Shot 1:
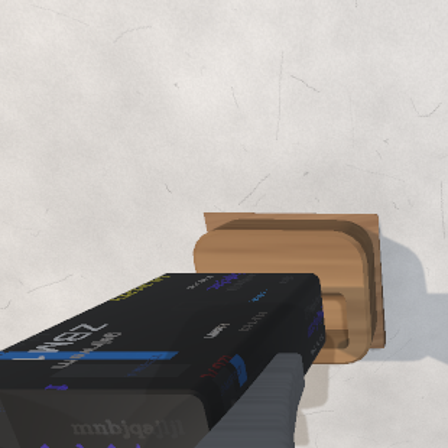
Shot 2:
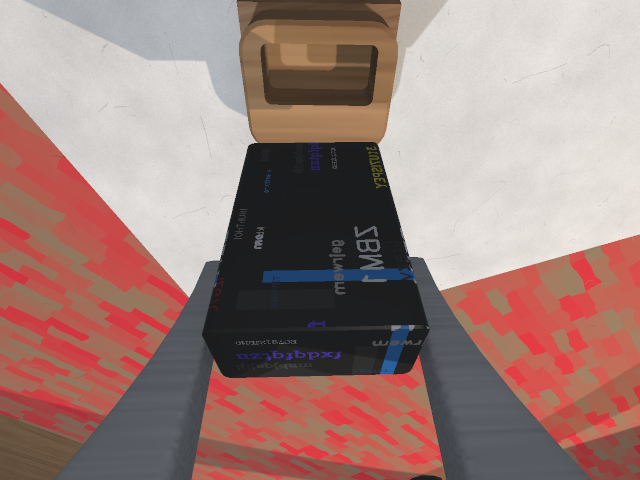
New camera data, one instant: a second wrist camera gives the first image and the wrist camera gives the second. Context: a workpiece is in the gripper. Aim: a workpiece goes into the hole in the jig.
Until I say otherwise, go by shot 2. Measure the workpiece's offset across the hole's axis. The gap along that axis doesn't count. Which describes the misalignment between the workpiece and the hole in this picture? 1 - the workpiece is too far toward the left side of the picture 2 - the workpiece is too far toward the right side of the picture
1

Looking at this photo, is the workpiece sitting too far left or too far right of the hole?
It's sitting too far left.

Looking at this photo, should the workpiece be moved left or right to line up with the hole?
It should be moved right.

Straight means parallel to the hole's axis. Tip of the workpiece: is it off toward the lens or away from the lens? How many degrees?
Toward the lens, 2°

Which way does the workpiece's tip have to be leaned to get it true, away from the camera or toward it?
Away

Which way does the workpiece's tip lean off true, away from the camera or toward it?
Toward

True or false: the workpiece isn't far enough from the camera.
False
